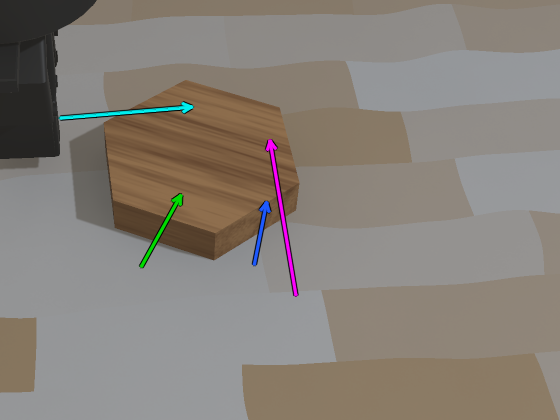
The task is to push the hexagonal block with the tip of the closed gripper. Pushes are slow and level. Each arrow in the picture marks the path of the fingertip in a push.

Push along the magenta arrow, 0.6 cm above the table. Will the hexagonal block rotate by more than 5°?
Yes.
